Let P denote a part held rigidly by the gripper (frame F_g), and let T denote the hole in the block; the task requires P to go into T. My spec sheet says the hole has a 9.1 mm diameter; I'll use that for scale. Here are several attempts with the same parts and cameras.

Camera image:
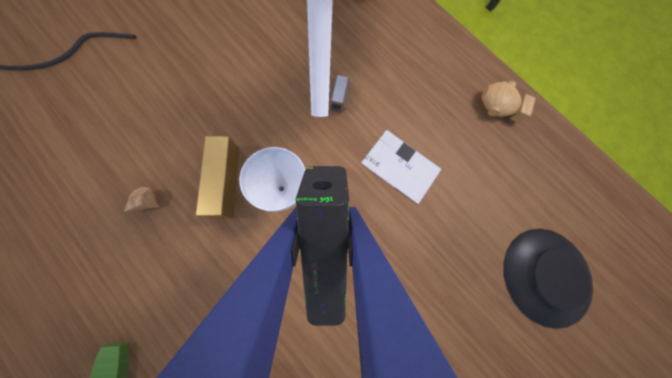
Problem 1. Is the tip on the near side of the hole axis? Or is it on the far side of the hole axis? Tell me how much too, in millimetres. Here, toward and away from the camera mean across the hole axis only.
3.9 mm to the near side

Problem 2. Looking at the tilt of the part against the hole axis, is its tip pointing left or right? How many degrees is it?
2° left

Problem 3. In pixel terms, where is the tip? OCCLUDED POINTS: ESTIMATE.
(319, 114)

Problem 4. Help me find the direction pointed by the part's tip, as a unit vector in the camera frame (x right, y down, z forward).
[-0.04, 0.87, 0.48]

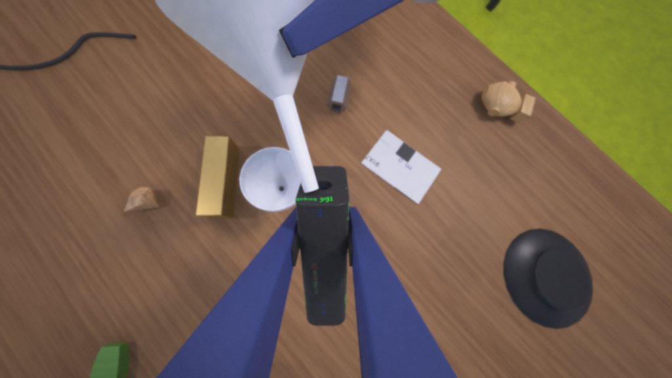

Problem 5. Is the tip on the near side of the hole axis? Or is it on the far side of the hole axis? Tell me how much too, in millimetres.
6.9 mm to the near side

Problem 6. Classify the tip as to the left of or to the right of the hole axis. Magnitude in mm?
4.5 mm left

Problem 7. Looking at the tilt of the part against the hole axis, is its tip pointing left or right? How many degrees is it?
14° right

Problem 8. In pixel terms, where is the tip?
(311, 190)

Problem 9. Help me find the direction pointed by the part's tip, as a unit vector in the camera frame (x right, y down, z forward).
[0.28, 0.95, 0.15]

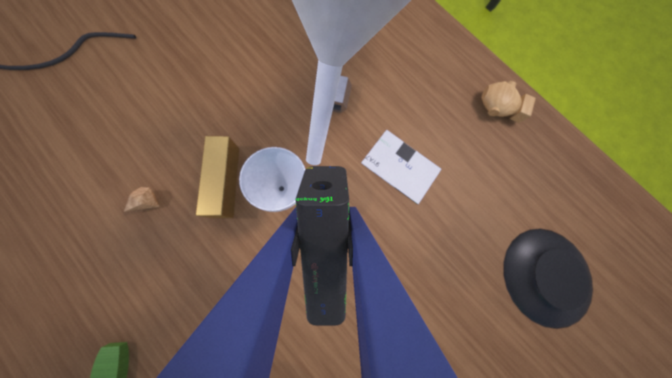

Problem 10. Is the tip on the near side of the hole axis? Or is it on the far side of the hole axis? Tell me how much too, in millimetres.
0.0 mm

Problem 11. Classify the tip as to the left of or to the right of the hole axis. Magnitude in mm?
3.2 mm left

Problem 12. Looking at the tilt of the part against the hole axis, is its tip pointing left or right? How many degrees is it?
11° left

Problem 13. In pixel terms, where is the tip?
(313, 160)

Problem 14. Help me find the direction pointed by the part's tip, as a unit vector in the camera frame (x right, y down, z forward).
[-0.21, 0.73, 0.65]

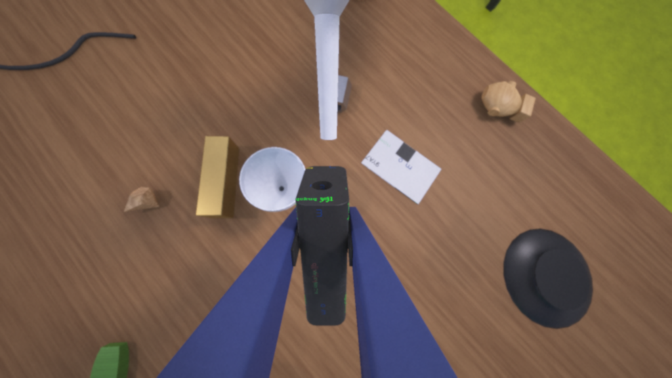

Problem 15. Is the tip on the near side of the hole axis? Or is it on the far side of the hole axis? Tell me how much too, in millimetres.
3.9 mm to the near side

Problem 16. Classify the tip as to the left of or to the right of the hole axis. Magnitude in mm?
3.1 mm right

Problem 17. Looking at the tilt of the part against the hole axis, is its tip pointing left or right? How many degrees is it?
0°

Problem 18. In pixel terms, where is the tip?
(328, 137)

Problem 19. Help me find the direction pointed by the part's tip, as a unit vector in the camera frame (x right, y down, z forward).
[0.00, 0.89, 0.45]

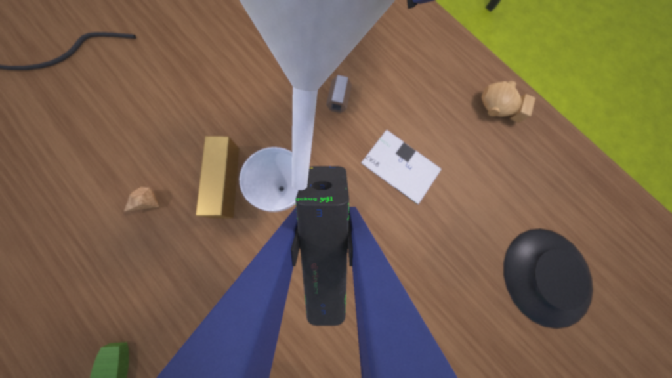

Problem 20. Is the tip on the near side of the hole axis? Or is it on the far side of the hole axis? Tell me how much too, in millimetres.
6.1 mm to the near side

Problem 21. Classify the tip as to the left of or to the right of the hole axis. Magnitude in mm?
9.4 mm left

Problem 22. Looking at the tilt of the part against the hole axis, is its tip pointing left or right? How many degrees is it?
7° left

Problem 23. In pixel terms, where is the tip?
(299, 185)

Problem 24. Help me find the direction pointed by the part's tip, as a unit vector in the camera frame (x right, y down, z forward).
[-0.14, 0.81, 0.57]

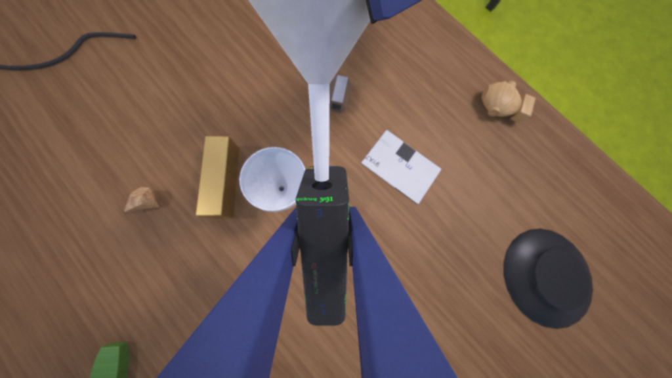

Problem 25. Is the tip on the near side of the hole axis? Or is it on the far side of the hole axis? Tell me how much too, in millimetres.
0.0 mm

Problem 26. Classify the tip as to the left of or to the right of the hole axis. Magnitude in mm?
0.0 mm

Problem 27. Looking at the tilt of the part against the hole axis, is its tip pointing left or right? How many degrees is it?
0°

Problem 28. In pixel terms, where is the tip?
(321, 178)

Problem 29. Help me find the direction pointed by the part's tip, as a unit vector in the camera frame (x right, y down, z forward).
[0.00, 0.89, 0.45]

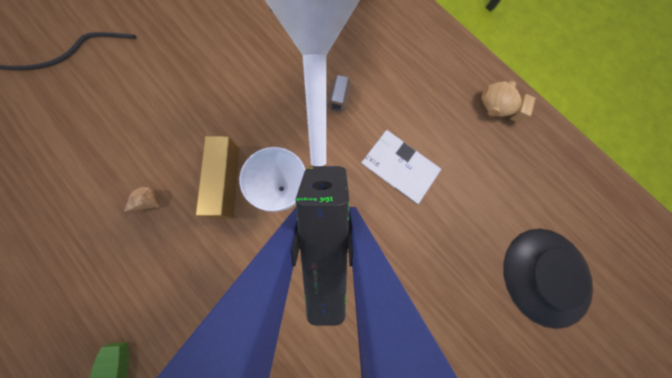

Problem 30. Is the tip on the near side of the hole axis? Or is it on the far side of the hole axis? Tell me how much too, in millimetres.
4.0 mm to the near side

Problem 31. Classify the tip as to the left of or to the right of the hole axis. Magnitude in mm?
1.1 mm left

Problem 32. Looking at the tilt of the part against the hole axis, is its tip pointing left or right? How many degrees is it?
0°

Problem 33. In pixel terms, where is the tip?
(318, 163)

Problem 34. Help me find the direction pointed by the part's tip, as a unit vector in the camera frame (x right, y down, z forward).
[0.00, 0.89, 0.45]

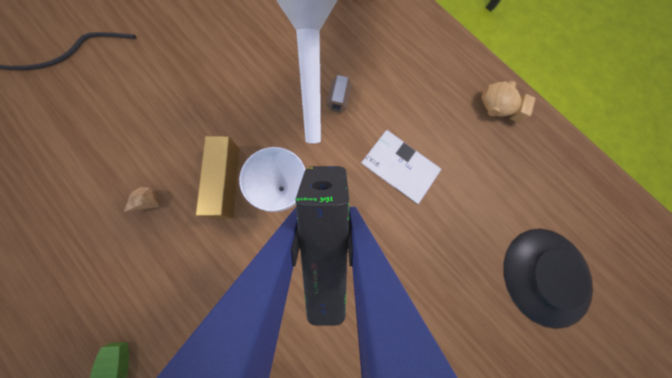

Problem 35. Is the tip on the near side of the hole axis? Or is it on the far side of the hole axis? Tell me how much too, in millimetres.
1.9 mm to the far side

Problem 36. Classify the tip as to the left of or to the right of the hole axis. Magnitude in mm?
3.0 mm left

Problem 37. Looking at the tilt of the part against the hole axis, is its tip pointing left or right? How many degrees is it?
0°

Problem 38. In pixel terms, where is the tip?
(313, 141)

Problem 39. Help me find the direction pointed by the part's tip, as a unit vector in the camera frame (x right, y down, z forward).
[0.00, 0.89, 0.45]
